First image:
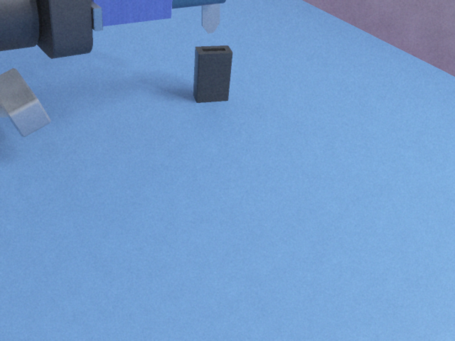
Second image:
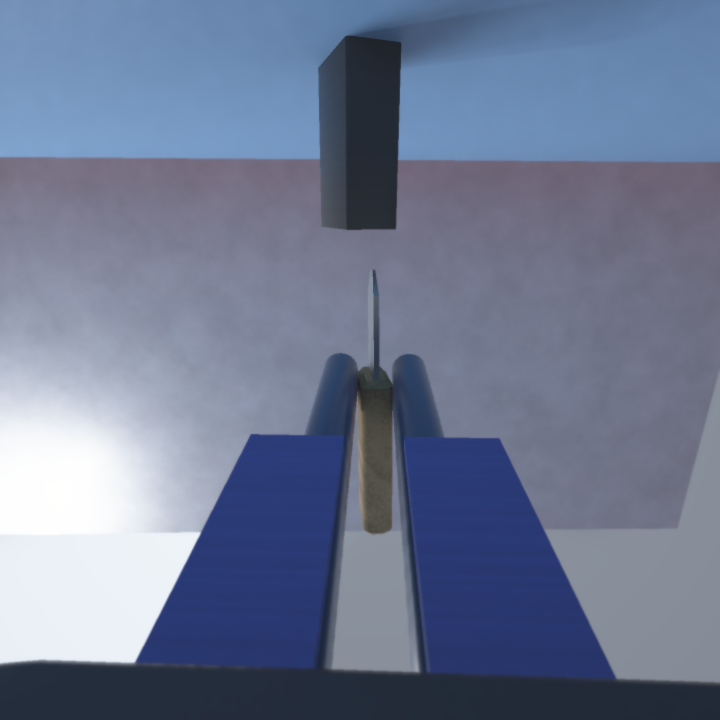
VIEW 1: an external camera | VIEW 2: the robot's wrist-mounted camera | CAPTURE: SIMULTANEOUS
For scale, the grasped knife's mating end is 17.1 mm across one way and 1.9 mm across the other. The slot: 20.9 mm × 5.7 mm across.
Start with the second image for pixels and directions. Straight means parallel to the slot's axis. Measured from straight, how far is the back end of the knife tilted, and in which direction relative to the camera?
3°, toward the camera
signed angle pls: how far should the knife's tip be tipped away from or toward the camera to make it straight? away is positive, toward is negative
-3°
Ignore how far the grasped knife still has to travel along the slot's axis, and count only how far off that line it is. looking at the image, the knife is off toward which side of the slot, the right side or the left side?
the right side
